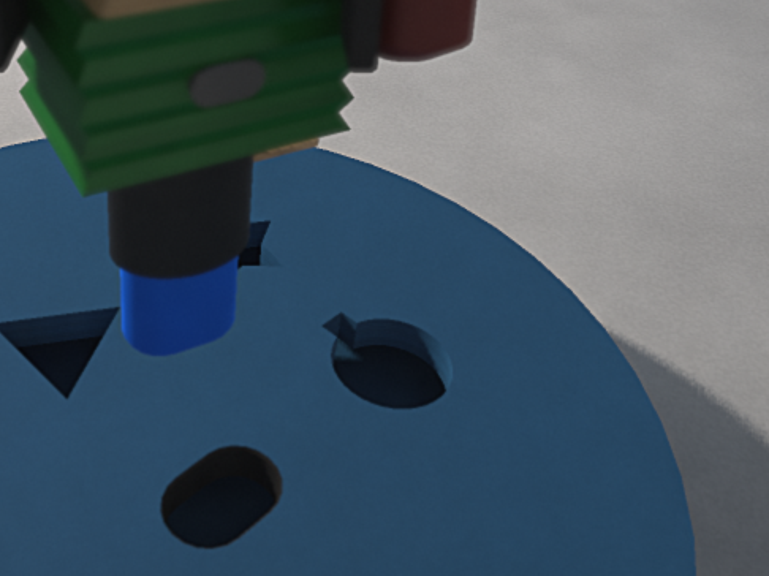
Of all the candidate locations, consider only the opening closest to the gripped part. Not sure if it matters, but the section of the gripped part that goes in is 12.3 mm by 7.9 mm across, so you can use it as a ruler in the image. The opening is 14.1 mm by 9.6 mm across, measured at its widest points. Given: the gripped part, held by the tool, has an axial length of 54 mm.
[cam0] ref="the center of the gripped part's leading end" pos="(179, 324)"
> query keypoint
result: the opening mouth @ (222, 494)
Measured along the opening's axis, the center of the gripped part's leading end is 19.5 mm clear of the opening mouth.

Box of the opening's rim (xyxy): [164, 448, 279, 545]
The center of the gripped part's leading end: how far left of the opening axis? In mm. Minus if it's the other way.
5.5
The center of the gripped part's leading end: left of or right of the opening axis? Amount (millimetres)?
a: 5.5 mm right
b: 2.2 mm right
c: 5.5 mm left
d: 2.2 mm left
c
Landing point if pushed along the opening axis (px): (175, 449)
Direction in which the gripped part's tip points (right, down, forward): [-0.04, 0.87, 0.48]
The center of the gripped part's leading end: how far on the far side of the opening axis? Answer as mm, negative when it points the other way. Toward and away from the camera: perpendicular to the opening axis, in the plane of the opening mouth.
5.8
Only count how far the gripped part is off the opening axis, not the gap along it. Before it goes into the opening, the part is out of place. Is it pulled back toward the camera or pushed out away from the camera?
Pushed out
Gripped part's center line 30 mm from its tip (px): (181, 78)
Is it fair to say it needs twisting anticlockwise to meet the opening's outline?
Yes
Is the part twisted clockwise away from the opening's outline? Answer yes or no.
Yes
